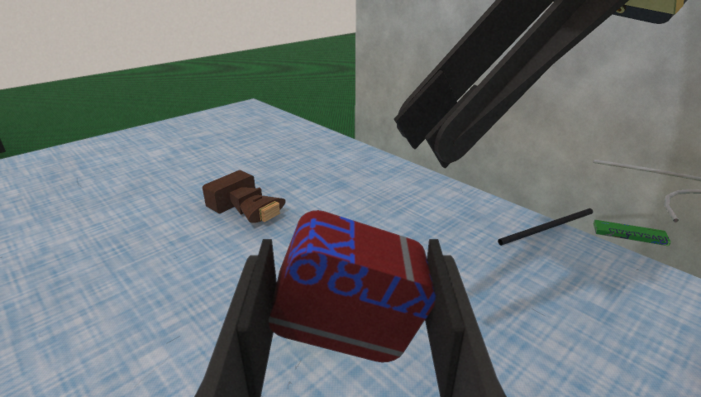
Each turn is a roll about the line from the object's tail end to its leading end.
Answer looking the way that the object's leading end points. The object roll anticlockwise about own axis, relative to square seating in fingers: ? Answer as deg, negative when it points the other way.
-21
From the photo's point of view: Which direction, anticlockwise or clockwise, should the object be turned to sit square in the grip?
Anticlockwise
